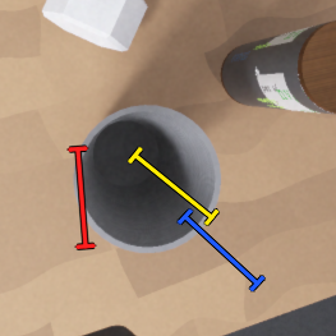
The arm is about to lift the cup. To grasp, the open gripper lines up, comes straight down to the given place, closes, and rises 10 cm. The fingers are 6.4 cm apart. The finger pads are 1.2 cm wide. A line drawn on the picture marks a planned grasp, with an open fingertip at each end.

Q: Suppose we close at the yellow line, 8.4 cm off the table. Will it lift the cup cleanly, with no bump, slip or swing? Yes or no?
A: Yes
